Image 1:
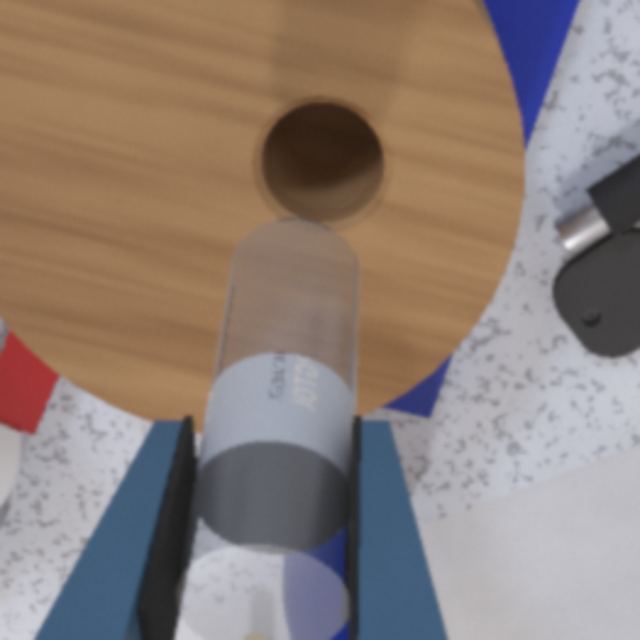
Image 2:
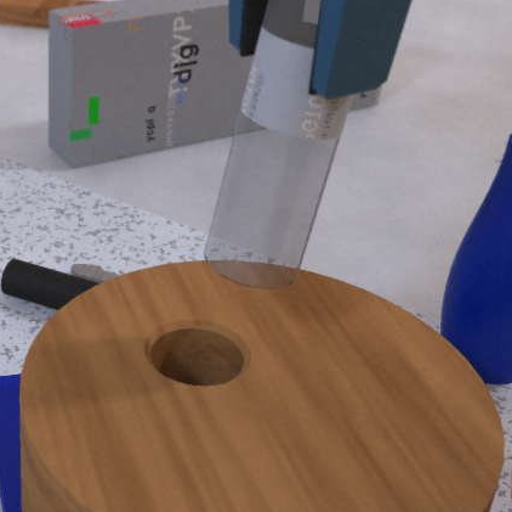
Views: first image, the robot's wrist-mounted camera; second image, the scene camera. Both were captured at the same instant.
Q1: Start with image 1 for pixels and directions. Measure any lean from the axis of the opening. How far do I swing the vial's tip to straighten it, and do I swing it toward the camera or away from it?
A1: 10°, away from the camera
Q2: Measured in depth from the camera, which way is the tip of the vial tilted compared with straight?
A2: Toward the camera
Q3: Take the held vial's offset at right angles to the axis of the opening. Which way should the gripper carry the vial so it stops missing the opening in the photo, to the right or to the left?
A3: It should carry it to the right.
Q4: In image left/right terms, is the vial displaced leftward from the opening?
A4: Yes
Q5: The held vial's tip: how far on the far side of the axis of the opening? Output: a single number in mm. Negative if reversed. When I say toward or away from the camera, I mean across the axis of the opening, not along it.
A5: 9
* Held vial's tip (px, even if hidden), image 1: (296, 270)
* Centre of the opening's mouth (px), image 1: (322, 167)
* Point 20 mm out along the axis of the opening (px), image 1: (318, 213)
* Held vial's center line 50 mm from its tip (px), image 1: (272, 503)
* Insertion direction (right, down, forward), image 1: [0.00, -0.57, 0.82]
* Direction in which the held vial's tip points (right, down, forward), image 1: [0.01, -0.70, 0.71]
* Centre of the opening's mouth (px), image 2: (197, 351)
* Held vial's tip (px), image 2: (249, 267)
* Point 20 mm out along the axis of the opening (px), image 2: (204, 273)
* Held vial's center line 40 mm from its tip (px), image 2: (301, 84)
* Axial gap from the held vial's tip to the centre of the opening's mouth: 21 mm
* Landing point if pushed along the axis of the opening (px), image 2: (239, 349)
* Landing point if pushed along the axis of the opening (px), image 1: (302, 217)
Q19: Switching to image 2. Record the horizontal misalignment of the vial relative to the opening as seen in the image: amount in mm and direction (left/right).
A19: 9 mm right
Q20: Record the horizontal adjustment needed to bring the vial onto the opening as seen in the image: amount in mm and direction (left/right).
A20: 9 mm left
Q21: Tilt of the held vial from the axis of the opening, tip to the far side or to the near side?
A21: Near side
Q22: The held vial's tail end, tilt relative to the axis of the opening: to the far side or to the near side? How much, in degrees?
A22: Far side, 5°
